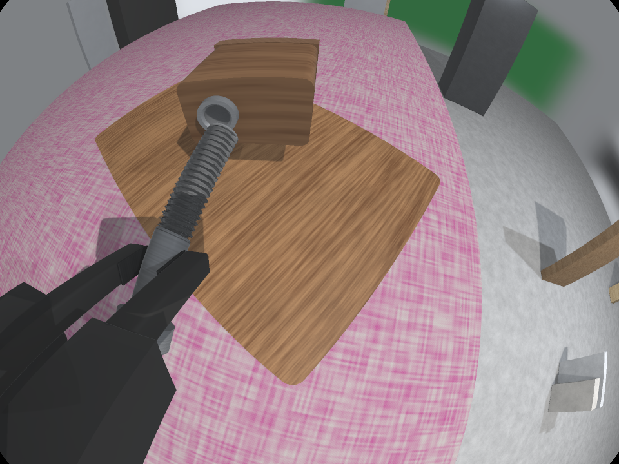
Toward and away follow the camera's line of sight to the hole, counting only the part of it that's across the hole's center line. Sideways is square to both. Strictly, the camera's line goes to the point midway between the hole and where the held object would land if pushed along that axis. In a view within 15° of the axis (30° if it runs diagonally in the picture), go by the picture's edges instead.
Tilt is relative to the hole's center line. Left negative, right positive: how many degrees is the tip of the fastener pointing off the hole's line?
4°
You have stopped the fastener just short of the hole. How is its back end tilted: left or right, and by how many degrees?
Left, 4°
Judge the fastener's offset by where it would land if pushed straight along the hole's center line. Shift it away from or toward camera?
Away
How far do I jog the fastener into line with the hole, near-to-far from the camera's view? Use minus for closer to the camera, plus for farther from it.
+24 mm
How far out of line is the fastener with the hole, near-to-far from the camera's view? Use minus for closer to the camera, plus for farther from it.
-24 mm
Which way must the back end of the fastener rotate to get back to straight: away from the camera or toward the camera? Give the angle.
Toward the camera, 17°
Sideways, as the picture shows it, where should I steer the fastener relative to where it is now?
Further left
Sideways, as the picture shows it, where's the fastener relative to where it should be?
Too far right
